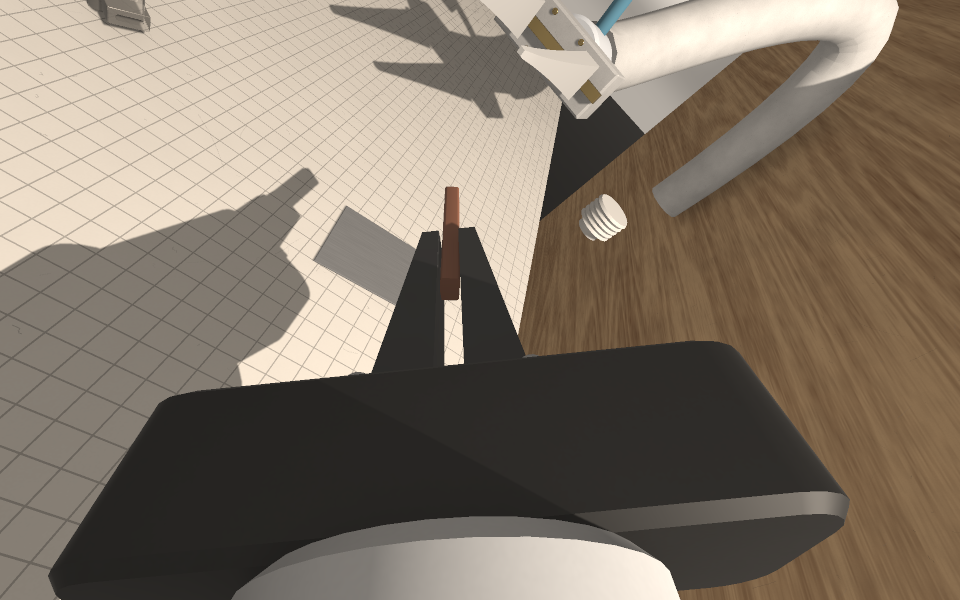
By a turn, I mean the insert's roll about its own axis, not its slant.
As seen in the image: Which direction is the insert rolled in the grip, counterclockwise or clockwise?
clockwise
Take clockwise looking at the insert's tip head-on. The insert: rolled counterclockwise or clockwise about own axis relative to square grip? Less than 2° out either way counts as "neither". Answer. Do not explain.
counterclockwise
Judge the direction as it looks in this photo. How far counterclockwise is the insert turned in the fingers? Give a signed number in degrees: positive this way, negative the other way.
-10
